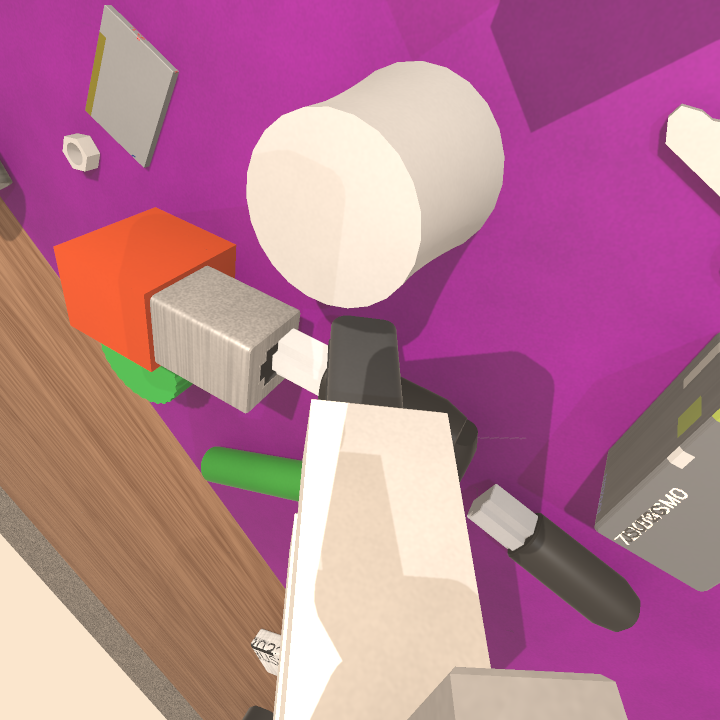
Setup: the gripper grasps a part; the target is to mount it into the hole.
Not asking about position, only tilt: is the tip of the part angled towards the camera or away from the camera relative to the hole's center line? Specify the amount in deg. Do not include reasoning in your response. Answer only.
0 degrees
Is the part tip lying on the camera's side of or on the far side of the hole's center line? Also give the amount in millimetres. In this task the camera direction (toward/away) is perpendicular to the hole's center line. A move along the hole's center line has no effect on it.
0 mm
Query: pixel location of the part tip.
(283, 350)
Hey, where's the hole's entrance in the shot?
(273, 362)
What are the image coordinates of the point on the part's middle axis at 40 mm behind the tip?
(419, 420)
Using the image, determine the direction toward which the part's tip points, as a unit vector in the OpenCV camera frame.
[-0.86, -0.43, 0.26]
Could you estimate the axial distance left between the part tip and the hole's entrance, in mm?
1 mm
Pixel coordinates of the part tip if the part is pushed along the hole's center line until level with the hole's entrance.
(280, 349)
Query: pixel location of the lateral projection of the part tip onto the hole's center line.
(276, 363)
